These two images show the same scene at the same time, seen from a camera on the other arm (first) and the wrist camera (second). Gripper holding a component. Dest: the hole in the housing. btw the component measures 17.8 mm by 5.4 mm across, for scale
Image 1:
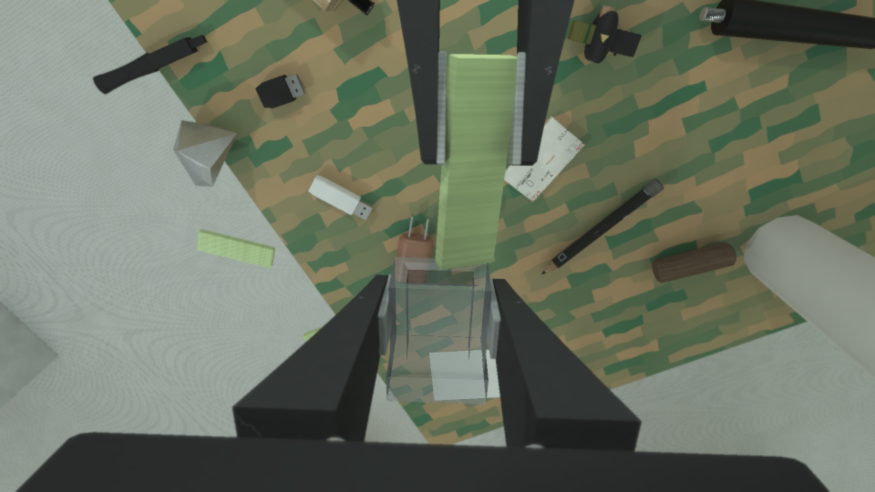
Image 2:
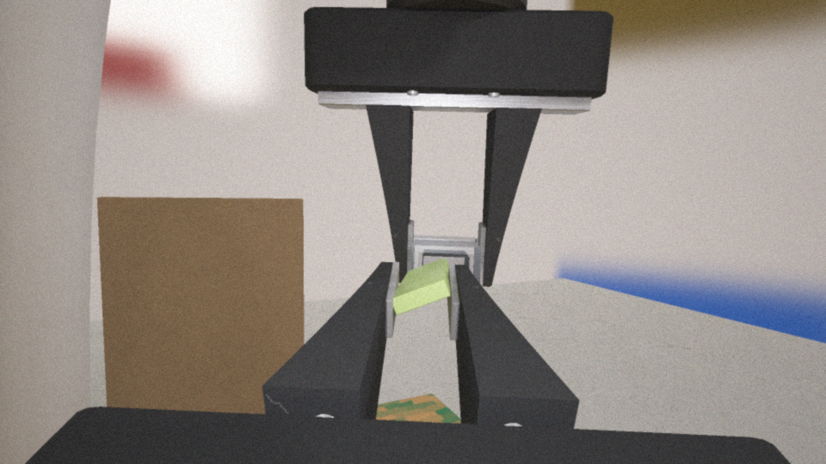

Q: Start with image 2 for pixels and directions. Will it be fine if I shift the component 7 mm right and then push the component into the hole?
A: No. Tilt the component's back end 2° right, pivoting on its tip. Roll it 23° clockwise, as seen from its back end. Then make that move, and guide it straight in.

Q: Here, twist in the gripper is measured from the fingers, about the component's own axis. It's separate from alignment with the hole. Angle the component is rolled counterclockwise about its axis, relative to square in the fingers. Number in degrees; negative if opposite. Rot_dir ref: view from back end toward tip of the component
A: +23
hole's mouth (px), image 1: (440, 273)
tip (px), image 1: (464, 262)
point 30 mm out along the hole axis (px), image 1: (443, 184)
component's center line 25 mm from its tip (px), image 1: (471, 189)
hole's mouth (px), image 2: (445, 267)
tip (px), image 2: (429, 269)
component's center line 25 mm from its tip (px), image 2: (426, 278)
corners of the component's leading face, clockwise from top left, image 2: (408, 270), (445, 257), (450, 268), (412, 282)
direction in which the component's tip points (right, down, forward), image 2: [0.08, -0.06, 1.00]
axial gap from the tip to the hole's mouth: 4 mm
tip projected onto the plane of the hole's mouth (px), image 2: (429, 268)
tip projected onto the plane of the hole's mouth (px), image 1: (463, 272)

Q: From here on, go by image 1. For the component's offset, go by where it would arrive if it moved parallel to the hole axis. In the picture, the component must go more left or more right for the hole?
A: More left

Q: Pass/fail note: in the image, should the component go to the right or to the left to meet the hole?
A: To the left

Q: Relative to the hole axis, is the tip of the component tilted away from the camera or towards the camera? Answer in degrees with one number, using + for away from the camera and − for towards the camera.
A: 0
